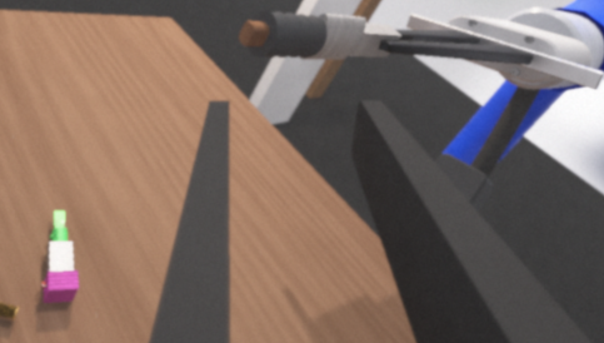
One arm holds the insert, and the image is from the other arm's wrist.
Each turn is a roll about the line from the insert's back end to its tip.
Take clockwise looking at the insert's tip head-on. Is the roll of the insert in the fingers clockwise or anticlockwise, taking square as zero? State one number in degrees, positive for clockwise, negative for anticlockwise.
18

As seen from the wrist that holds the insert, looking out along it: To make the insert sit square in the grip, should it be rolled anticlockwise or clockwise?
Clockwise

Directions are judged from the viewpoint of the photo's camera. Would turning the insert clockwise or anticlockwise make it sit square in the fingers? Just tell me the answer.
Anticlockwise
